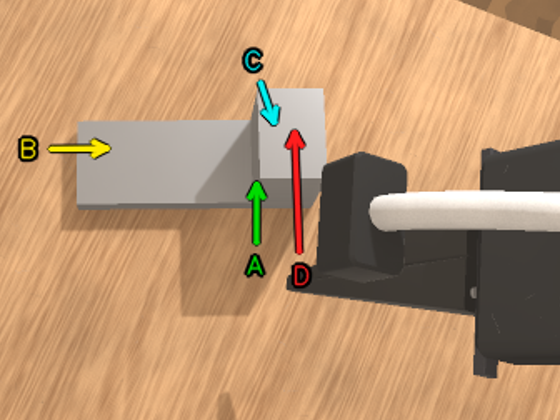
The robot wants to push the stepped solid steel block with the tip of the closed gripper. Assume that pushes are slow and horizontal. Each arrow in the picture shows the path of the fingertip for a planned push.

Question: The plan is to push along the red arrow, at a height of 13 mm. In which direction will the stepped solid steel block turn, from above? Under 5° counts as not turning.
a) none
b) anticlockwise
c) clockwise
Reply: b

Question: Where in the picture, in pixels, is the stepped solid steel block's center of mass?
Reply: (238, 156)

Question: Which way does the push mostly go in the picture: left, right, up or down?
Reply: up

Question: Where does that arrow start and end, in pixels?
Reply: From (299, 251) to (294, 132)
